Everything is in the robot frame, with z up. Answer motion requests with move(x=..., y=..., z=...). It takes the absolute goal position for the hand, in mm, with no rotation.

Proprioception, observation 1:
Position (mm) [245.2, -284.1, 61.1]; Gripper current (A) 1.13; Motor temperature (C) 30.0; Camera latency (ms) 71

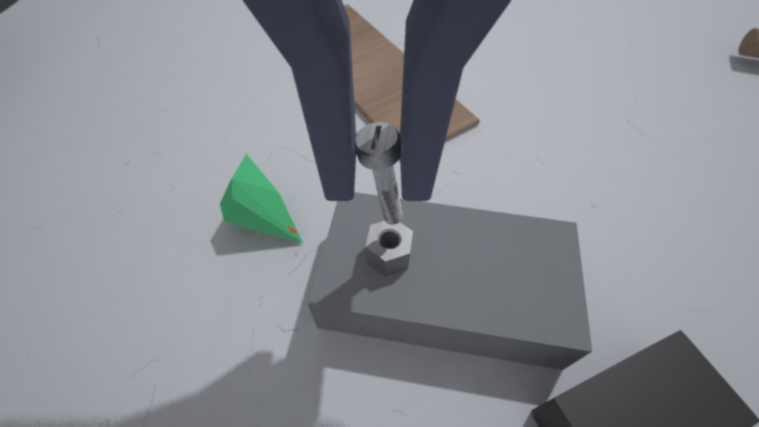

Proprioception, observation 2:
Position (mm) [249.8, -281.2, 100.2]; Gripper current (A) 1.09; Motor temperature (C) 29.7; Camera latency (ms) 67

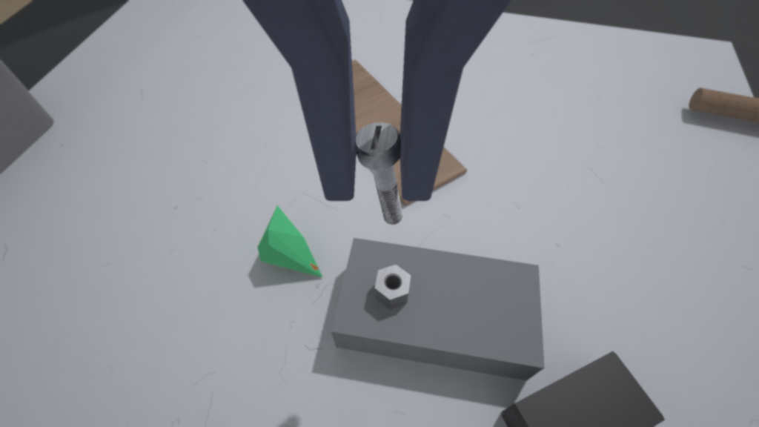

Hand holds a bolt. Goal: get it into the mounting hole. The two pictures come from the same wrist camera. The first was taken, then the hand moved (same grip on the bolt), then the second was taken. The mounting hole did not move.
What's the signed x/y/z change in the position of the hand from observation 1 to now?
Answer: [4.6, 2.9, 39.1]
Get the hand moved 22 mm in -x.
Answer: move(x=227.8, y=-281.2, z=100.2)
